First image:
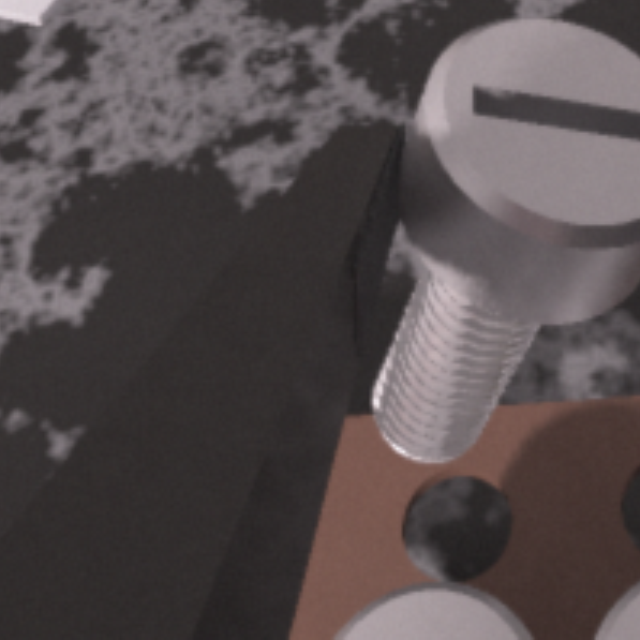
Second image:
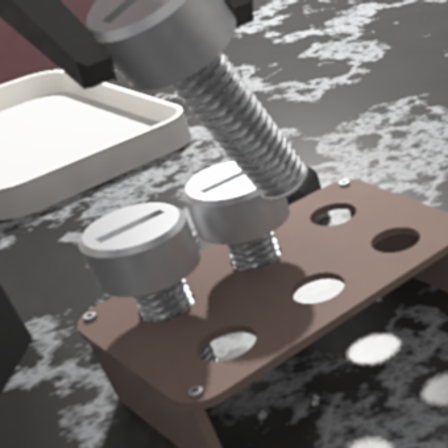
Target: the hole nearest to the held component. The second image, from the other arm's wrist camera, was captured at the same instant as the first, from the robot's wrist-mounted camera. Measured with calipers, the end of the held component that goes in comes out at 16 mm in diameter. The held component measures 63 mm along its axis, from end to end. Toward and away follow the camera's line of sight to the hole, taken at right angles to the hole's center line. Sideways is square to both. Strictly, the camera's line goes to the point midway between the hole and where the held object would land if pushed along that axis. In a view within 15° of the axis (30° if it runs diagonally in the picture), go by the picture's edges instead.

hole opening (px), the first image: (457, 523)
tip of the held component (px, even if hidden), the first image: (428, 408)
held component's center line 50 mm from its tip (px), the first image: (534, 186)
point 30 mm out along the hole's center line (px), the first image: (433, 430)
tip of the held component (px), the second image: (284, 181)
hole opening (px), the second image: (317, 287)
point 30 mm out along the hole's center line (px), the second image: (293, 204)
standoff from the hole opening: 37.7 mm
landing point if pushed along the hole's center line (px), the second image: (315, 287)
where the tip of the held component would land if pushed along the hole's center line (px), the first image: (459, 527)

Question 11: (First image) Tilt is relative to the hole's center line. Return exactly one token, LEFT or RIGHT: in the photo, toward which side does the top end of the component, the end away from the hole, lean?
RIGHT
